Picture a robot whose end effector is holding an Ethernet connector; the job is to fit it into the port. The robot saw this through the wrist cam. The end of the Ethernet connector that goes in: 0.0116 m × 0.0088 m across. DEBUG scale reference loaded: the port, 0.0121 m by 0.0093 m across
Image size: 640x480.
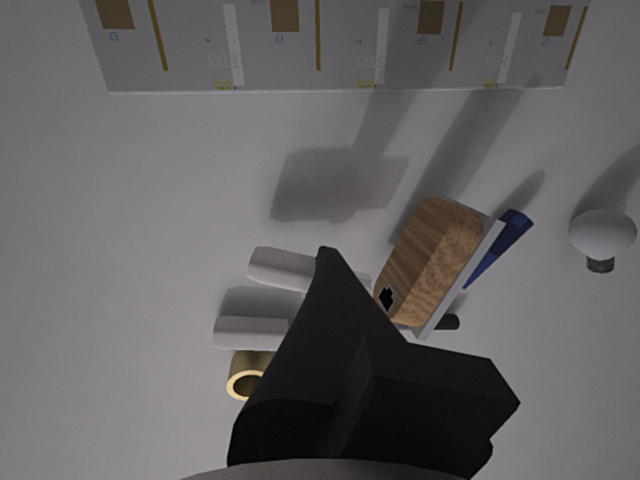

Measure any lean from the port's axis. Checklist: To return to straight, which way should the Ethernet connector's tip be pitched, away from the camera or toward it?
The tip should be pitched 11.1° away from the camera.
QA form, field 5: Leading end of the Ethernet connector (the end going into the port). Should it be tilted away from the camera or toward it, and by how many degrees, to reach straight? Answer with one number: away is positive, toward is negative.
11.1°
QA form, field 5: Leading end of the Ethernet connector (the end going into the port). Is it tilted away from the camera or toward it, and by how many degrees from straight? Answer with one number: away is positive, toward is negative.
-11.1°
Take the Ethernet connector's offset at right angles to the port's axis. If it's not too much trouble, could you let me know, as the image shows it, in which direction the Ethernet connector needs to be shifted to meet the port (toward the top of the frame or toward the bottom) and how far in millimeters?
Toward the bottom of the frame, 3.5 mm
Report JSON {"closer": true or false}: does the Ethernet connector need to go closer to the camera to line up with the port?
{"closer": false}
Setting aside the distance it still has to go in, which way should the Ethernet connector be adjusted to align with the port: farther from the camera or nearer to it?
Farther
